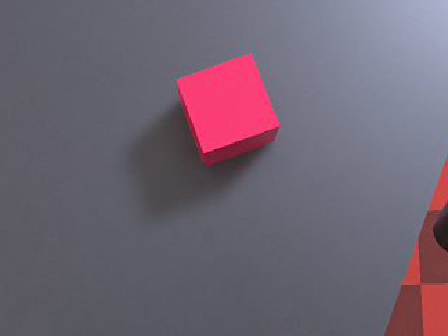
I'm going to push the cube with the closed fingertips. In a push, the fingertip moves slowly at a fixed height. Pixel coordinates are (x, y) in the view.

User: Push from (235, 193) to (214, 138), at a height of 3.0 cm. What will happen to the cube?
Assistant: It slides, and turns clockwise by about 30° (seen from above).
